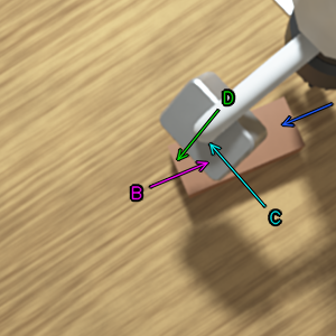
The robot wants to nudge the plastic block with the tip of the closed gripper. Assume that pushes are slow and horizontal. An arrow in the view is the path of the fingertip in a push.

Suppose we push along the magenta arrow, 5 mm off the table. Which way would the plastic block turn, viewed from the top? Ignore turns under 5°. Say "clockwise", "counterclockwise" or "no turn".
no turn
